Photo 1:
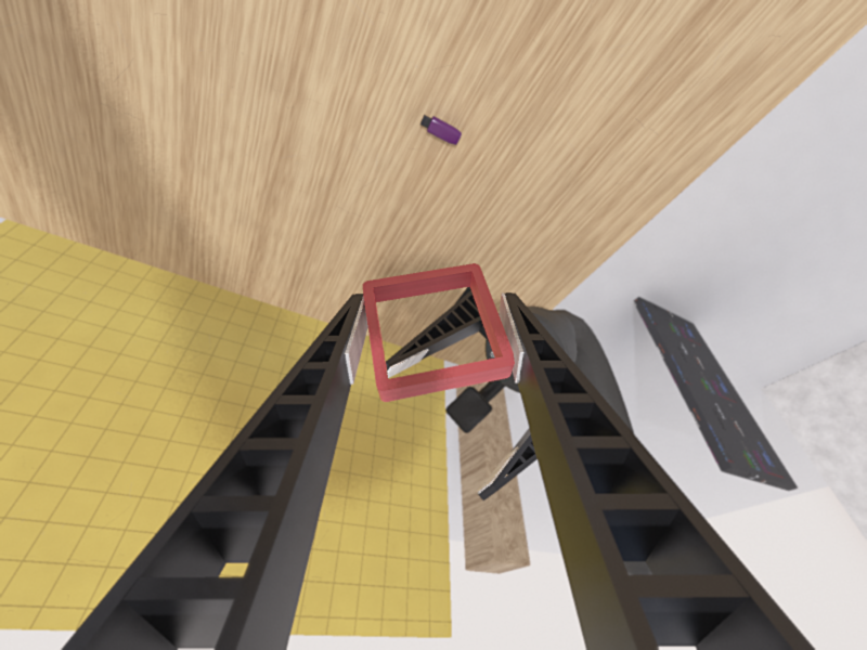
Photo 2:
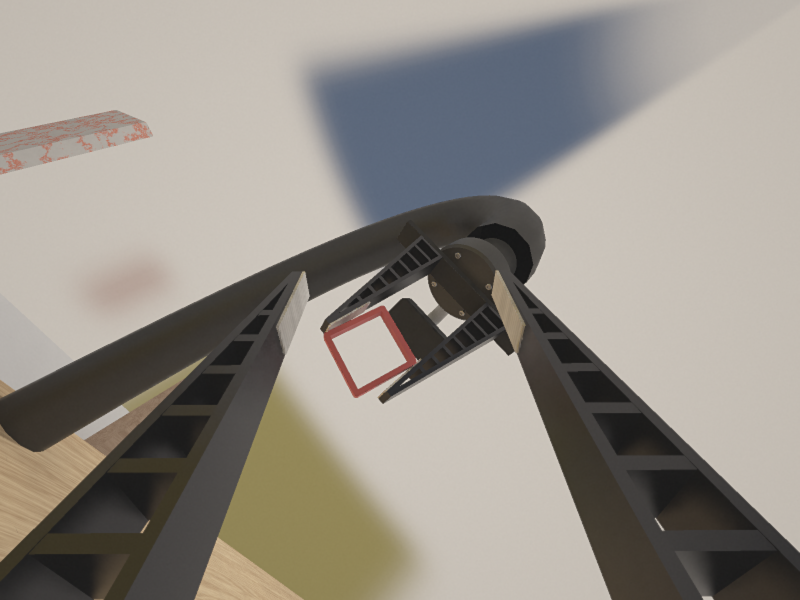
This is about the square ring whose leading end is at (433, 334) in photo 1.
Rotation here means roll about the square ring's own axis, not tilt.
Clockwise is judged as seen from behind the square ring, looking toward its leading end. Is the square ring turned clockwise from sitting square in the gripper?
no
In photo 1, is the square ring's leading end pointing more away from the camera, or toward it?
away
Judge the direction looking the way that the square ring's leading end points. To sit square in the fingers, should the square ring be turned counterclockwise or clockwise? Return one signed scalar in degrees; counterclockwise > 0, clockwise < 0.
-12
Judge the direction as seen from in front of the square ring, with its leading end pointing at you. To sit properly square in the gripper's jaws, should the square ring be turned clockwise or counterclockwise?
counterclockwise
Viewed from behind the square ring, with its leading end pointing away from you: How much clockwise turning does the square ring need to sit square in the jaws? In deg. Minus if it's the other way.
12
